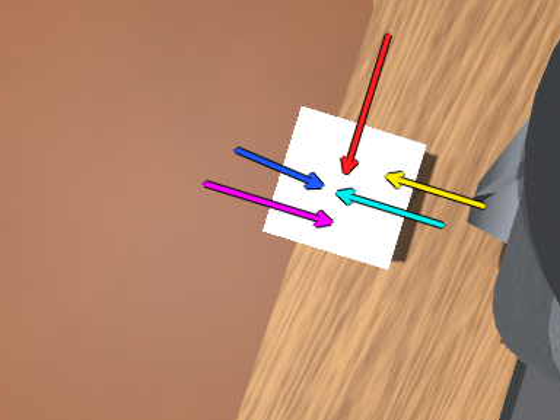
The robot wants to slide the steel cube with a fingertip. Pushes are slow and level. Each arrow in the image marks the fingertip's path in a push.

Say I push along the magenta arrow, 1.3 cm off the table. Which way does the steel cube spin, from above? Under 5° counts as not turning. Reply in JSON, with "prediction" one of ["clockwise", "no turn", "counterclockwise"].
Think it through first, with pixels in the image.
The push goes from (205, 183) to (329, 222).
In the image, it goes mostly right.
The center of mass is at (341, 191).
The push's line passes below the center of mass.
Pushing right, below the center of mass, turns it counterclockwise.
Answer: {"prediction": "counterclockwise"}
